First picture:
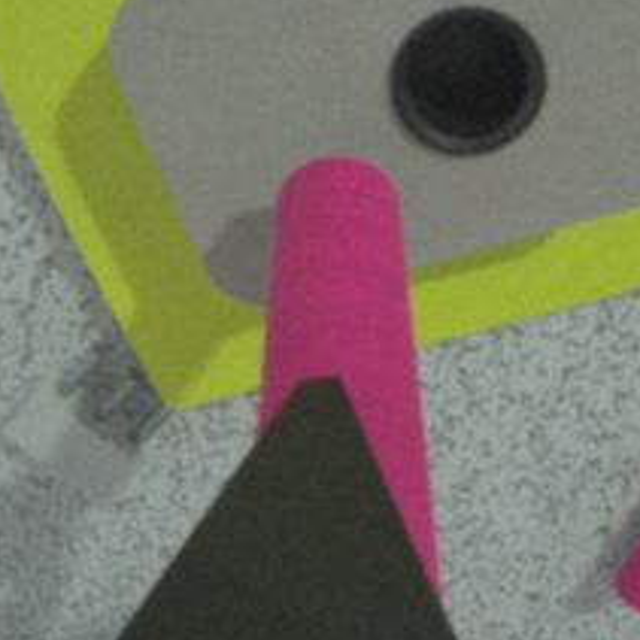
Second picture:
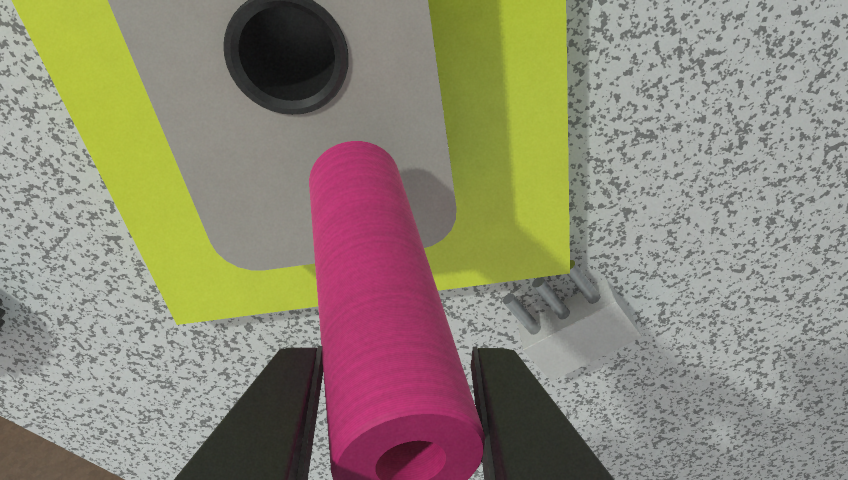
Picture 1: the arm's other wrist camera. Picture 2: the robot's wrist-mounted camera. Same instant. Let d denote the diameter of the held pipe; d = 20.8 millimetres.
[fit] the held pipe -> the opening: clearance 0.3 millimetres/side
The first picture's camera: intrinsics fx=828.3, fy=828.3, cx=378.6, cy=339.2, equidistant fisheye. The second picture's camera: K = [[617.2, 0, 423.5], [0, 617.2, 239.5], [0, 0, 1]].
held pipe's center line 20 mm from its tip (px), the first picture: (338, 286)
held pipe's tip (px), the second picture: (354, 182)

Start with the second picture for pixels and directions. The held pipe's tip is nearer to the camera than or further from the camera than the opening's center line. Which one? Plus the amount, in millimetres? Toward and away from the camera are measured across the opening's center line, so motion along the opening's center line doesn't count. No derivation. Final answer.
19.1 mm further

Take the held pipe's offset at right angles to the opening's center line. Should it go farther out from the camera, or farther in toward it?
Farther in toward the camera, 19.1 mm.
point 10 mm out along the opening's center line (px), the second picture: (278, 73)
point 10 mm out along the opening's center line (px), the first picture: (477, 102)
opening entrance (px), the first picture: (469, 84)
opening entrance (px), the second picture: (286, 57)

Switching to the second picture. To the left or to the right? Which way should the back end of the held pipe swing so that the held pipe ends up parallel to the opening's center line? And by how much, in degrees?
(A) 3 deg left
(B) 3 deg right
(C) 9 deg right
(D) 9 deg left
D

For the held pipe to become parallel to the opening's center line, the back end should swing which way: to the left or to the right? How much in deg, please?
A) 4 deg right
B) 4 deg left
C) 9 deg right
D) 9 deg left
D
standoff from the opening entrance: 11.8 mm
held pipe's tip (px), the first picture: (337, 209)
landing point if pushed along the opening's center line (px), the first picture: (338, 180)
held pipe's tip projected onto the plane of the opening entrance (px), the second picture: (358, 158)
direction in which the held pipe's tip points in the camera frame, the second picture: [-0.19, -0.56, 0.80]

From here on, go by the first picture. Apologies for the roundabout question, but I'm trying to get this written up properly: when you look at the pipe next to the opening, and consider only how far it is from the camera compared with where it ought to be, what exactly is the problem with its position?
It's too far from the camera

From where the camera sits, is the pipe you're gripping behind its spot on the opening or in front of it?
Behind

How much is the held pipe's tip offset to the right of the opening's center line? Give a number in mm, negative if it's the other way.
-25.2
